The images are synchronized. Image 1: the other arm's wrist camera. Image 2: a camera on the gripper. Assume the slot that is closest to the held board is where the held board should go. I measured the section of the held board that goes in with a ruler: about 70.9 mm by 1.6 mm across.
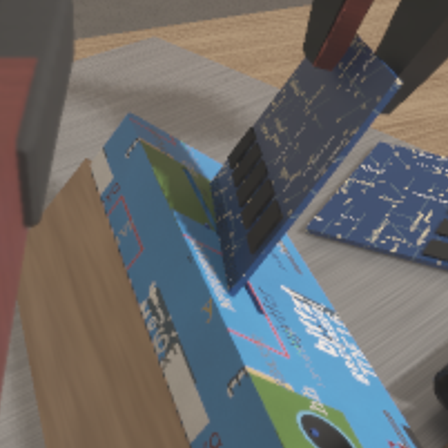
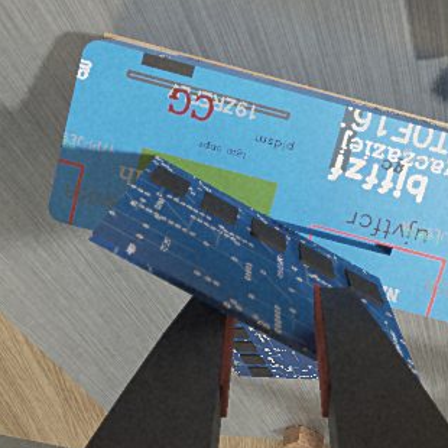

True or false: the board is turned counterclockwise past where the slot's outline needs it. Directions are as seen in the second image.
False
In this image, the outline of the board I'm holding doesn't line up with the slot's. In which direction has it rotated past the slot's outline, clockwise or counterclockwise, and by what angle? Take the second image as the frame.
Clockwise, 15°.
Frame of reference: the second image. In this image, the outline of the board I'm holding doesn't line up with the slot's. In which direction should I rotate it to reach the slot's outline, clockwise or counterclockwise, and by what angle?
Counterclockwise, 15°.
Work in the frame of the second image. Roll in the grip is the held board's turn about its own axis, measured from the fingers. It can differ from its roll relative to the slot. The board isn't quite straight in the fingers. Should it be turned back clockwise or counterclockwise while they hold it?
It should be turned back counterclockwise, 30 degrees.
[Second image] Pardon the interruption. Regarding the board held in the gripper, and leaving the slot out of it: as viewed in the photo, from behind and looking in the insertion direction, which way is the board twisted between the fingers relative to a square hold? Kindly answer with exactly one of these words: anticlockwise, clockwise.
clockwise
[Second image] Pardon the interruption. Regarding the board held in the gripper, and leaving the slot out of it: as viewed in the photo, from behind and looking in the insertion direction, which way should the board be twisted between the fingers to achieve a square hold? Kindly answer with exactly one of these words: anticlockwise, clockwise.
anticlockwise
